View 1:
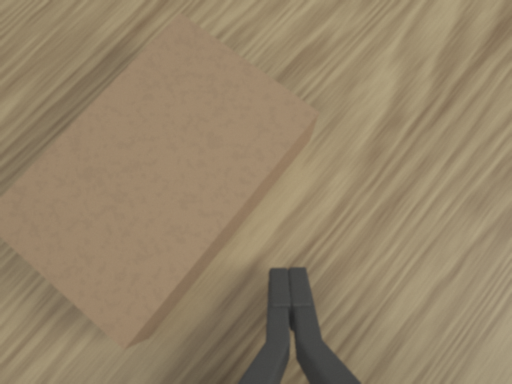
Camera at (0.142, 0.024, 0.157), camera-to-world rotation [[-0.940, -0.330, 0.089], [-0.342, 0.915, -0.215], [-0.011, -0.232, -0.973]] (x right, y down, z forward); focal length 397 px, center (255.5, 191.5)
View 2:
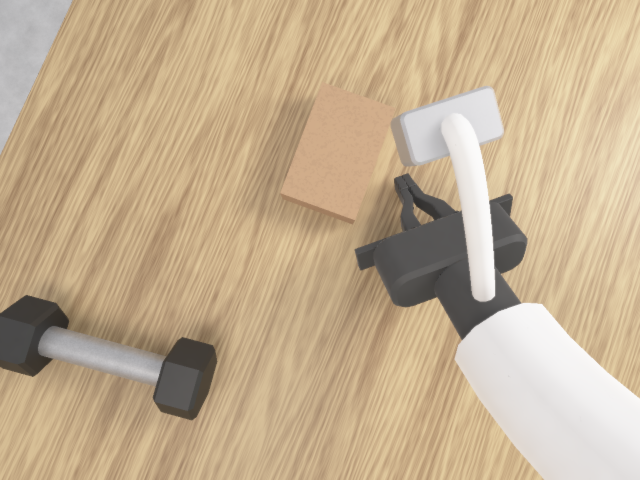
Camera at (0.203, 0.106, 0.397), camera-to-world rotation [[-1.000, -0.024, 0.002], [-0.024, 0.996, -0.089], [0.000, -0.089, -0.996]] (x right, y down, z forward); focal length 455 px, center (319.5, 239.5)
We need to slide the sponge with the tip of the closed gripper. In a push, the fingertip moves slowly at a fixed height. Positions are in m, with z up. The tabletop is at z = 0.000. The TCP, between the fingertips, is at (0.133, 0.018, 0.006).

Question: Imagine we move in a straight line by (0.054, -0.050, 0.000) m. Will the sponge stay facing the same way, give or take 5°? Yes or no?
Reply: No

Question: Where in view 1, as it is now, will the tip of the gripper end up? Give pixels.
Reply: (201, 117)

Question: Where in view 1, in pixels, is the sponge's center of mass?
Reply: (164, 175)

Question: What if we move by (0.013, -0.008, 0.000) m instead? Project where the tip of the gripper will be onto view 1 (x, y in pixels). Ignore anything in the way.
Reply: (262, 247)

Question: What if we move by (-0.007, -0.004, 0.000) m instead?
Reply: (309, 277)

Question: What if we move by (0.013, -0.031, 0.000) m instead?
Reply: (281, 194)
